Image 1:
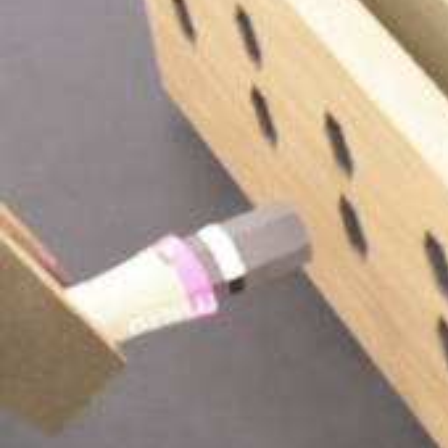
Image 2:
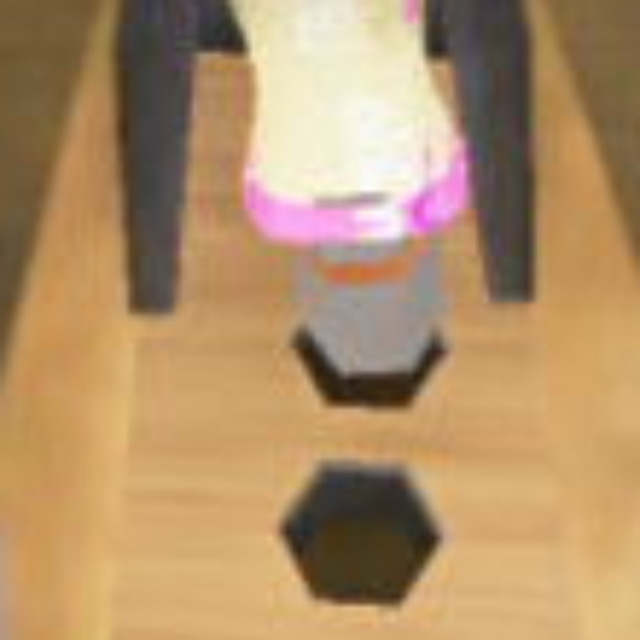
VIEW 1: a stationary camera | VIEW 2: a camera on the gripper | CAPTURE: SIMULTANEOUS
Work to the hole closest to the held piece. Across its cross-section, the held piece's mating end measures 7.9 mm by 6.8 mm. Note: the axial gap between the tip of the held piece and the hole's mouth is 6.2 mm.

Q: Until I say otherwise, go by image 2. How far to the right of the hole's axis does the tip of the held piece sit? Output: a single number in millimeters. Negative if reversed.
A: 0.3
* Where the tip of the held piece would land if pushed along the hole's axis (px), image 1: [349, 213]
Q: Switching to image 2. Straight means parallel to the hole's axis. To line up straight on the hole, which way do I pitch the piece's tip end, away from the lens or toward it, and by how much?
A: Away from the lens, 5°
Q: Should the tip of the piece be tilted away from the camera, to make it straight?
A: Yes
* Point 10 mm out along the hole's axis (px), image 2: [366, 254]
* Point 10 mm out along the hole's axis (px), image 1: [270, 254]
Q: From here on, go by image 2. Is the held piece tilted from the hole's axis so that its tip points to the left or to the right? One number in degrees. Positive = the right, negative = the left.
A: 3
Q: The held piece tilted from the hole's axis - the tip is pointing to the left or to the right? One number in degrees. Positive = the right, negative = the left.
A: 3
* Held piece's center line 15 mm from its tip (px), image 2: [351, 154]
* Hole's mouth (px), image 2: [369, 343]
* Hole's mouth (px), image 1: [353, 228]
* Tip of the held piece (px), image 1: [298, 229]
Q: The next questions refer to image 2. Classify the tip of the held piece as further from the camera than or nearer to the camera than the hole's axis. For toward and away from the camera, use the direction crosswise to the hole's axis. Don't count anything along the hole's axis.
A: Nearer
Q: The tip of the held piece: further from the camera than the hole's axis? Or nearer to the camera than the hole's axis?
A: Nearer
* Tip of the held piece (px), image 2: [373, 319]
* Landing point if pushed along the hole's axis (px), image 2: [375, 373]
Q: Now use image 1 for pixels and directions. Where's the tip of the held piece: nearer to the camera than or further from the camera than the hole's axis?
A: Nearer
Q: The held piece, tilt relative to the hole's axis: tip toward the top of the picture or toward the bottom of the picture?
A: Up
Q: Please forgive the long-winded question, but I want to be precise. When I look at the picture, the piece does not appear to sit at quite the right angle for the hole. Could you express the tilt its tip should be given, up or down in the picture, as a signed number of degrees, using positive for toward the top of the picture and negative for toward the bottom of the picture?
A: -6°
